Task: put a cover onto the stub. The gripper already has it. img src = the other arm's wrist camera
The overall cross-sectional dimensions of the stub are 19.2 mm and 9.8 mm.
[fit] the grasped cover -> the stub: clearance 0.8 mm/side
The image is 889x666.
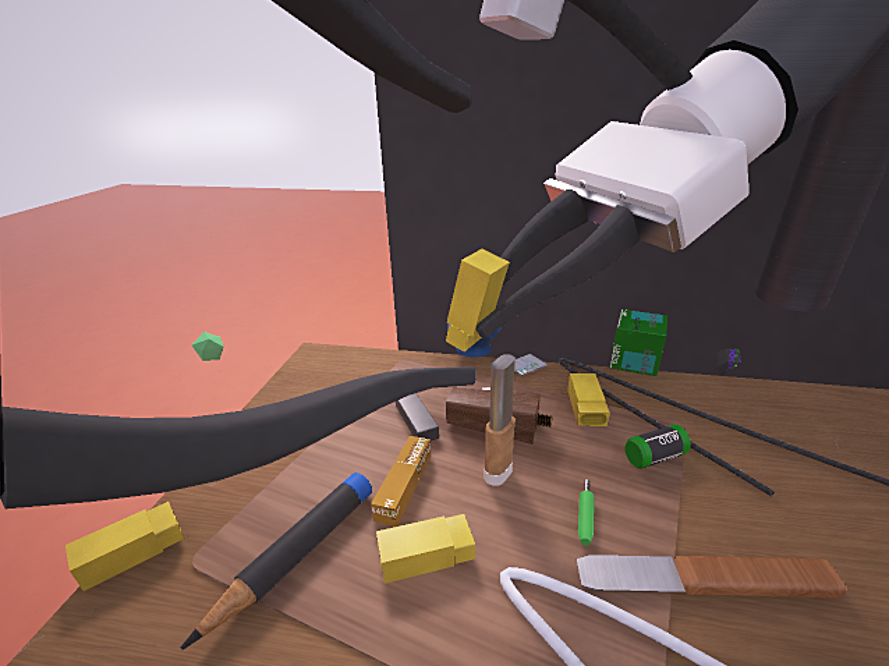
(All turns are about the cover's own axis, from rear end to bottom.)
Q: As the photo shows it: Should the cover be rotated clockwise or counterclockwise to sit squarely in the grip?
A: clockwise

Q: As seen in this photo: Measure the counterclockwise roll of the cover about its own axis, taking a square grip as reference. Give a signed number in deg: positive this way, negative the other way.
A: 32

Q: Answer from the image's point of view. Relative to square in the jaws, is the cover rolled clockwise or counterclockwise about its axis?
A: counterclockwise
